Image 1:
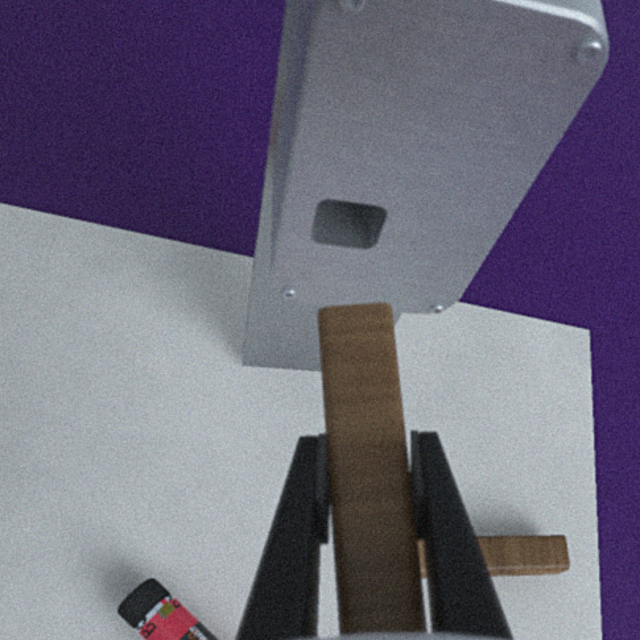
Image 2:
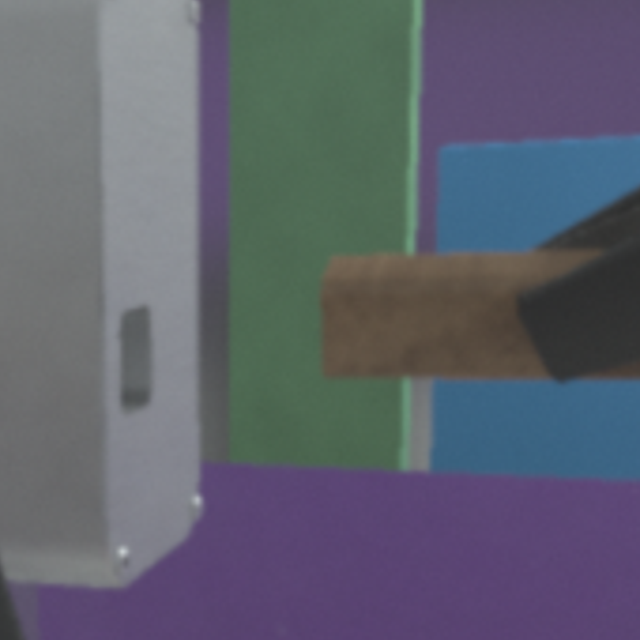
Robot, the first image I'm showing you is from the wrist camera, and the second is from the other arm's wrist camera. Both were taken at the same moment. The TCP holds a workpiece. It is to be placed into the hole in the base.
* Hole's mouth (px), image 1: (348, 225)
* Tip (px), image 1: (355, 323)
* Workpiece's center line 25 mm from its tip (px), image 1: (365, 431)
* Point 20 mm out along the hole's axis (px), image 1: (349, 297)
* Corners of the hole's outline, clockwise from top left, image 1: (318, 197), (390, 207), (374, 250), (308, 242)
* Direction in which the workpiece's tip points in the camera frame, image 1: [-0.10, -0.94, 0.32]
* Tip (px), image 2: (328, 316)
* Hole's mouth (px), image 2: (136, 360)
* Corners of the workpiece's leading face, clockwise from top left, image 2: (334, 251), (336, 348), (322, 383), (320, 282)
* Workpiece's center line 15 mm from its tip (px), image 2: (431, 315)
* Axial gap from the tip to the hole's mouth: 30.8 mm
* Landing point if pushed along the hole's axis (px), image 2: (135, 317)
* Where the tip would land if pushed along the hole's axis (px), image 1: (352, 206)

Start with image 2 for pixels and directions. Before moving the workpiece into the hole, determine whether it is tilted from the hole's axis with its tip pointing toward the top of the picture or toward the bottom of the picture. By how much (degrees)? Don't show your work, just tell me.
0°

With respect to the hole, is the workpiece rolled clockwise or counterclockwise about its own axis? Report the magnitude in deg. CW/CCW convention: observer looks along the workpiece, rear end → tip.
14° counterclockwise

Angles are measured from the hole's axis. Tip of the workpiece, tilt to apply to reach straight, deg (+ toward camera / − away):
-3°

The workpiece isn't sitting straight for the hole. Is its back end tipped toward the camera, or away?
Away

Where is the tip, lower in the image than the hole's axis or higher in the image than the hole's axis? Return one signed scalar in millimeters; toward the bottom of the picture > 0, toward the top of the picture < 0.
-6.8

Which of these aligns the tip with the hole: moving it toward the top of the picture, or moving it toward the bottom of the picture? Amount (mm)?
6.8 mm down

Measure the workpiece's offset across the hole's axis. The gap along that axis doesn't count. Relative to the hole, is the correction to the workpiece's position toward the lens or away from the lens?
Away from the lens
